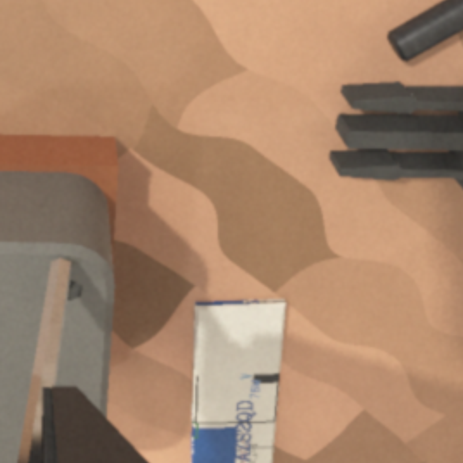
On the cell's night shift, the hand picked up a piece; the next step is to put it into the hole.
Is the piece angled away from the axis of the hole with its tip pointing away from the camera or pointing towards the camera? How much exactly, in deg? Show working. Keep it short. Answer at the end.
If it were straight, the piece would be seen about 34° from end-on
It's seen about 44° from end-on
Its rear end leans 44 - 34 = 10° away from the camera, so its tip points towards the camera
=> 10° towards
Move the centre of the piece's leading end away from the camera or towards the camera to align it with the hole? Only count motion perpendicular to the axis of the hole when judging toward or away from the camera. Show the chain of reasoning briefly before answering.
Tip at [61, 265], hole at [70, 290]
Gap along the axis ≈ 1.5 mm
Pushed straight in, it lands at [61, 259]
Its miss has a component of 30.6 px towards the camera
Scale that way ≈ 5.3 px/mm
Offset = 30.6 / 5.3 = 5.8 mm
=> away
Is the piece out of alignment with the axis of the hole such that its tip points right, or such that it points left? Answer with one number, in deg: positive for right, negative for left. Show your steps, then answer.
Tip at [61, 265]
30 mm back along its center line: [36, 429]
If it were straight, that would be at [61, 402]
The difference has a component of 25.7 px left
At about 7.99 px/mm, that's 25.7 / 7.99 = 3.2 mm
Its rear end leans asin(3.2 / 30) = 6° that way, so its tip points right
=> 6
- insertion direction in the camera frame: [0.04, -0.47, 0.88]
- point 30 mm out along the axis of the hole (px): [71, 428]
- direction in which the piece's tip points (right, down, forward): [0.15, -0.62, 0.77]
